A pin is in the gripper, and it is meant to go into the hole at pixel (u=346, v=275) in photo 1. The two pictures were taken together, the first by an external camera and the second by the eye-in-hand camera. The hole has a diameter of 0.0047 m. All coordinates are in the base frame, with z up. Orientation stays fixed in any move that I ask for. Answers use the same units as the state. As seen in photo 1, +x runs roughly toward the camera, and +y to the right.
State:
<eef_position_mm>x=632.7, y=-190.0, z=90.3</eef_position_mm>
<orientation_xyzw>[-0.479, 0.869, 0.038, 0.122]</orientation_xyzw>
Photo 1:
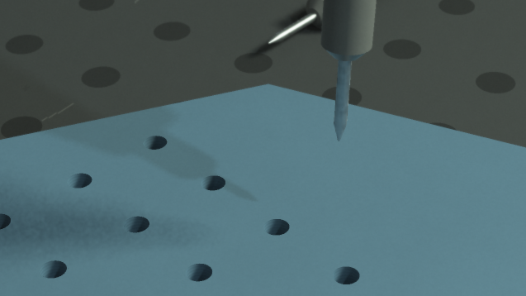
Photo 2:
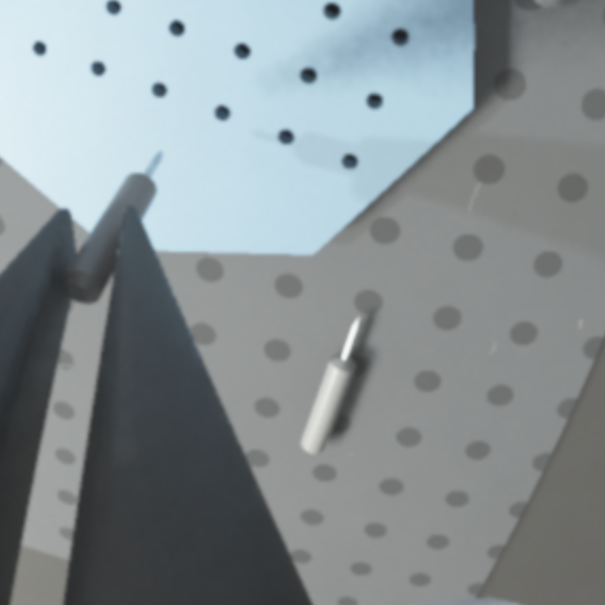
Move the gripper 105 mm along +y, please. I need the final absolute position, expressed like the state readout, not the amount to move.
x=632.7, y=-85.0, z=90.3
